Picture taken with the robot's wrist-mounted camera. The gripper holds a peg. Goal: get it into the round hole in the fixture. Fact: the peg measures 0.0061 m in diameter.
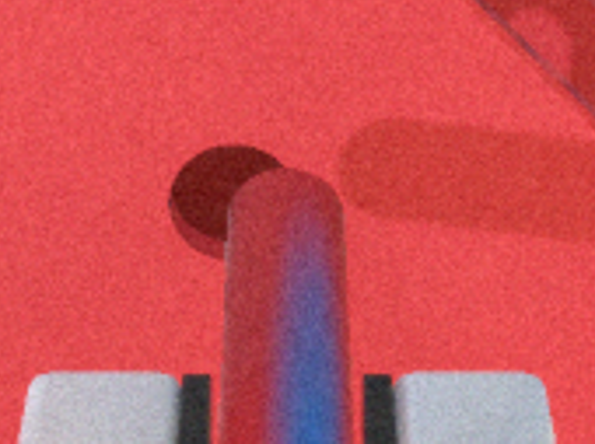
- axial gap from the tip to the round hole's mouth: 6.3 mm
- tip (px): [286, 219]
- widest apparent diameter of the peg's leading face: 116 px
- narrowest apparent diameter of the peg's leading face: 101 px
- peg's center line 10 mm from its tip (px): [286, 334]

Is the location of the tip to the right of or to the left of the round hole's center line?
right

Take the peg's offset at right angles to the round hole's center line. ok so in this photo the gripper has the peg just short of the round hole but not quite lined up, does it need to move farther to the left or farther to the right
farther to the left

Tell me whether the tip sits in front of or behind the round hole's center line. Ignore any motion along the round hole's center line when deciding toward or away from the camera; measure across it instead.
in front

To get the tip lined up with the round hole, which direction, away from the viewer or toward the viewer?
away
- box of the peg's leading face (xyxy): [228, 168, 343, 269]
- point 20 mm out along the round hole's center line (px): [224, 420]
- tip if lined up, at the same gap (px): [231, 264]
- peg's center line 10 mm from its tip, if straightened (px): [285, 326]

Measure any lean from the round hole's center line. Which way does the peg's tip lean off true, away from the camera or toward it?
Toward

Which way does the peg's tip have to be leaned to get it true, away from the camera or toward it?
Away
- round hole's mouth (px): [234, 203]
